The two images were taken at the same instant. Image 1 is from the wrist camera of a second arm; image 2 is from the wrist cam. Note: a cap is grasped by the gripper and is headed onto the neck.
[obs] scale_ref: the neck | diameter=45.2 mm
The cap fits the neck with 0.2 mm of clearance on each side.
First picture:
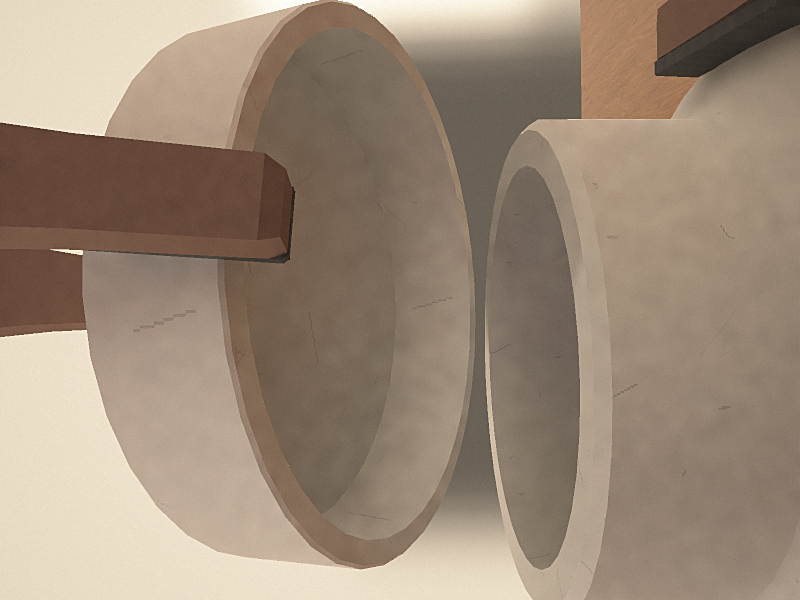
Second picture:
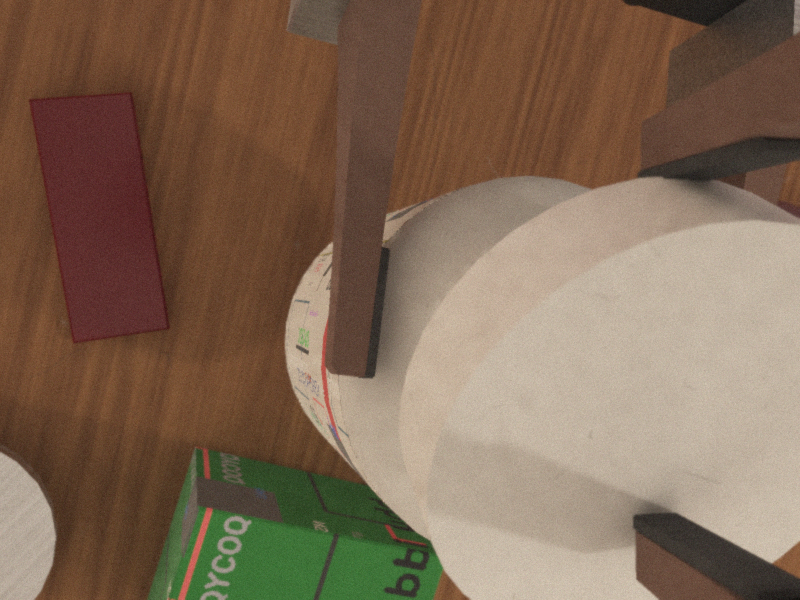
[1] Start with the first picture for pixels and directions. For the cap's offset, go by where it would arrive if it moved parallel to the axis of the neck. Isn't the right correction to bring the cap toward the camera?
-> No
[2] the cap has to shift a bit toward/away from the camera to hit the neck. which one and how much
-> away, 1.2 mm
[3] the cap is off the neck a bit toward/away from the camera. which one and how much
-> toward, 1.2 mm
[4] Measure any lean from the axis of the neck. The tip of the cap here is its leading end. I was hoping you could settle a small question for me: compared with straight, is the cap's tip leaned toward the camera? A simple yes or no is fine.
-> Yes
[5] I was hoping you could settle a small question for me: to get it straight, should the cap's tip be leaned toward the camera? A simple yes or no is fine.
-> No
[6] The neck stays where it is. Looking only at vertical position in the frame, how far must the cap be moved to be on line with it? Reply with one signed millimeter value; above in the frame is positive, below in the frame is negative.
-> -7.7 mm
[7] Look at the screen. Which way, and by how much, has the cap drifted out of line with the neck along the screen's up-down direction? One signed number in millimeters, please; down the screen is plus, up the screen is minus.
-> -7.7 mm
